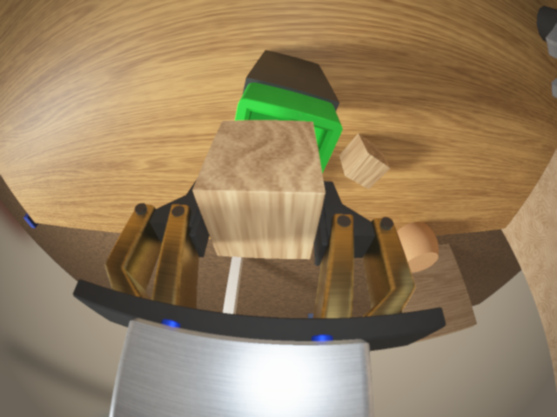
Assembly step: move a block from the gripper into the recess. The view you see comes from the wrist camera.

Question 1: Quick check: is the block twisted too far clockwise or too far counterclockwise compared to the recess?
counterclockwise
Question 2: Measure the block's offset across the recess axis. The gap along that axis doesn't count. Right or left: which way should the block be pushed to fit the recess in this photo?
It should be pushed to the right.
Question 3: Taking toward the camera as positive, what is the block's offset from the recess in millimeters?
5.7 mm
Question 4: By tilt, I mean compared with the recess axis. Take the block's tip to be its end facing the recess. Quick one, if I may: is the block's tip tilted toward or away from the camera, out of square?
Toward
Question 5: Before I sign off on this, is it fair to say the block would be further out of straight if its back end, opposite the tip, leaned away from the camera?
Yes
